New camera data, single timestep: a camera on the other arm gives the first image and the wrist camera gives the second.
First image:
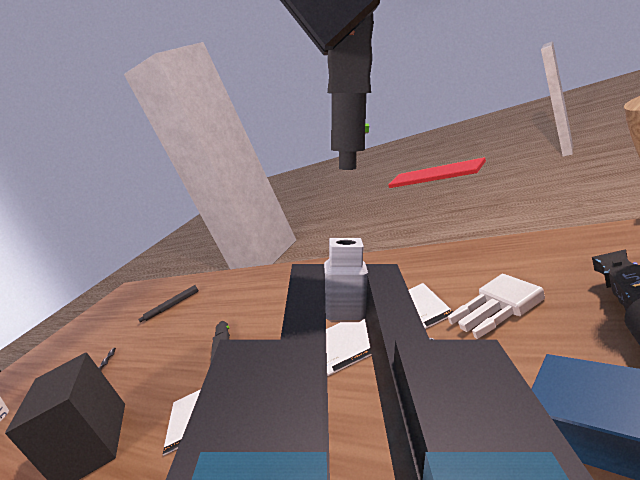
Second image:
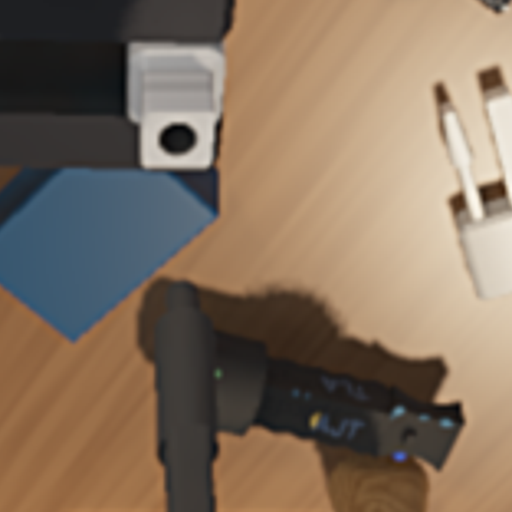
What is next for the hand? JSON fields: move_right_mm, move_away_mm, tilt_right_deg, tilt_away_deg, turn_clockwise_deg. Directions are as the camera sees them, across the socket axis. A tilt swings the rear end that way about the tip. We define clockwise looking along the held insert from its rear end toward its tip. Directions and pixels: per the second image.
{"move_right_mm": 0.0, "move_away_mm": 0.0, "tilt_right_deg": 0, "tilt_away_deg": 0, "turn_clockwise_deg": 0}
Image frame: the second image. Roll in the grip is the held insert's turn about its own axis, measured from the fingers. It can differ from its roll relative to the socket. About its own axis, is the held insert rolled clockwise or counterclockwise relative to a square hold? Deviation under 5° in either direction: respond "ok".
ok
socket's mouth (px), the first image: [346, 242]
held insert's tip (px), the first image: [347, 169]
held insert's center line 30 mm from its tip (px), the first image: [349, 49]
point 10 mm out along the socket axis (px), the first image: [346, 208]
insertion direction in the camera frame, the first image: [0.00, 0.95, 0.31]
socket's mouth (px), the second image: [177, 139]
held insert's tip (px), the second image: [182, 291]
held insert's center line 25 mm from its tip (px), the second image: [189, 500]
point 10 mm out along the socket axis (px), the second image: [179, 208]
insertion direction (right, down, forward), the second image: [-0.01, -0.87, 0.49]
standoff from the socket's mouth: 21 mm
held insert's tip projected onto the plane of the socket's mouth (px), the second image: [177, 139]
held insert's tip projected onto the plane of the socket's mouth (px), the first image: [346, 242]
